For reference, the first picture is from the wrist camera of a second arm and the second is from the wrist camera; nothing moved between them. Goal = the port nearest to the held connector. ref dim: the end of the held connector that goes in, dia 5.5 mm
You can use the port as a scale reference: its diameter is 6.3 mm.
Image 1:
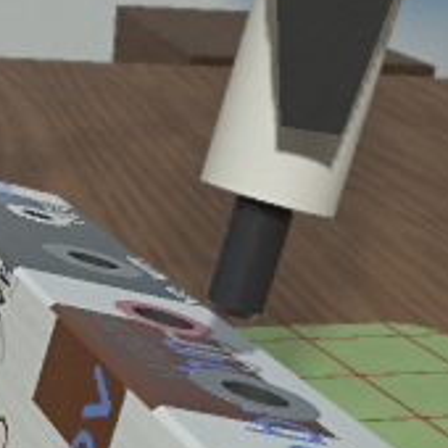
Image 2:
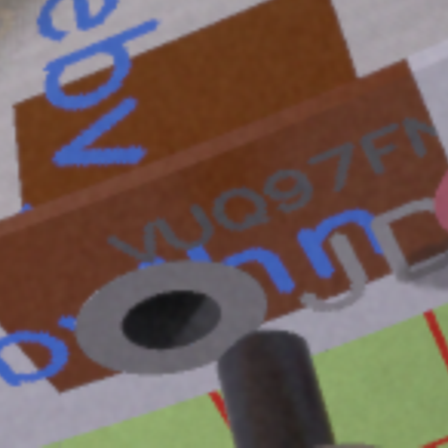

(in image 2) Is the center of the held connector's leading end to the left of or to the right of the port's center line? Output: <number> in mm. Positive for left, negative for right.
-4.9

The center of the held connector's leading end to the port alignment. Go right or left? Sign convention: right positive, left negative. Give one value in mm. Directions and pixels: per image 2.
-4.9

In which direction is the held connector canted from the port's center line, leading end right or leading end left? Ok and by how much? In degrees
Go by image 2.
left, 2°

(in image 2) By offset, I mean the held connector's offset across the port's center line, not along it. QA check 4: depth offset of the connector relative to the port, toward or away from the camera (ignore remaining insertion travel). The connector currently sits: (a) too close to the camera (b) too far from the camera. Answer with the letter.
a

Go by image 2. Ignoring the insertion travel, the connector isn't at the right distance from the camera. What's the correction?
Move it farther from the camera.
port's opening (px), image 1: [255, 394]
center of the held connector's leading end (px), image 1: [231, 313]
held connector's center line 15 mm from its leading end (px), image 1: [280, 154]
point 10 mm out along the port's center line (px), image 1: [290, 288]
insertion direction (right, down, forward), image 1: [-0.27, 0.94, 0.22]
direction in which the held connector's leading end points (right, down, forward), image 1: [-0.26, 0.95, 0.18]
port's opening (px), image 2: [171, 320]
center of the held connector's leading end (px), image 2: [259, 348]
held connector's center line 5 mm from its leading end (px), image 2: [278, 417]
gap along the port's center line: 5.6 mm
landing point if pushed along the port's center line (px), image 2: [244, 275]
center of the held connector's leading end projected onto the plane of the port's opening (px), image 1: [213, 370]
